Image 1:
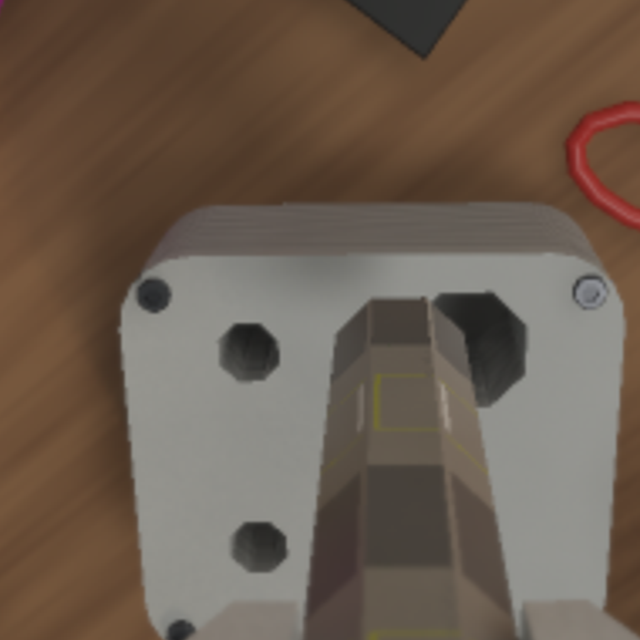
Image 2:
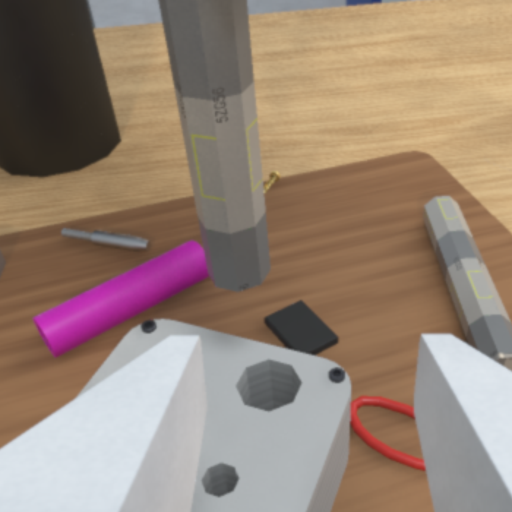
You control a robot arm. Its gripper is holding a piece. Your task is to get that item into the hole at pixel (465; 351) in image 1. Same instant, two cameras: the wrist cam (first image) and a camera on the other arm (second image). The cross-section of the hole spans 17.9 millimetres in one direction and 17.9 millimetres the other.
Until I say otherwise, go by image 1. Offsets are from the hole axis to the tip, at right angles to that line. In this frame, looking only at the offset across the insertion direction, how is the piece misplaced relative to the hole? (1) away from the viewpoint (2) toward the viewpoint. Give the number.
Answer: 2

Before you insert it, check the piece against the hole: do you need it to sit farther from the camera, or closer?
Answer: Farther

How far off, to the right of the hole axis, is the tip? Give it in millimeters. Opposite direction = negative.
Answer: -9

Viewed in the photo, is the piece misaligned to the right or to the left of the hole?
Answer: Left
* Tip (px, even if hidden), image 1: [399, 356]
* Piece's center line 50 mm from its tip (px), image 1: [405, 534]
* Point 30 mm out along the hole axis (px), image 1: [478, 425]
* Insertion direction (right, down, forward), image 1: [0.01, -0.42, 0.91]
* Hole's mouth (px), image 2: [268, 384]
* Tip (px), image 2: [239, 274]
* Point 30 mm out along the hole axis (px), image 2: [260, 309]
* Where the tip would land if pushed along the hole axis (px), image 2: [250, 352]
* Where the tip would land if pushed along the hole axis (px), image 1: [397, 287]
